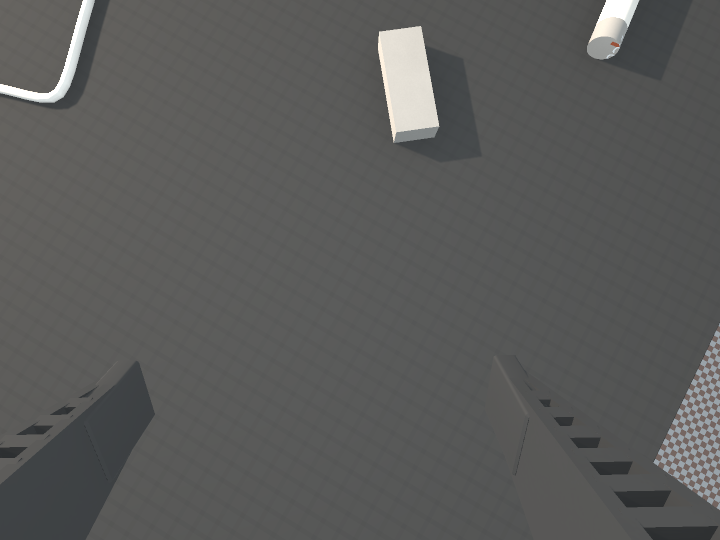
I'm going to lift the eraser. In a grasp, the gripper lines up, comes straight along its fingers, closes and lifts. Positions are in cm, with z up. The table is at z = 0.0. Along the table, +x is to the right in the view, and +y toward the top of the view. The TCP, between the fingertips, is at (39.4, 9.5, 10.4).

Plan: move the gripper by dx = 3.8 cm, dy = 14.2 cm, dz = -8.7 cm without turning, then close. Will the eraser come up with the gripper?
No
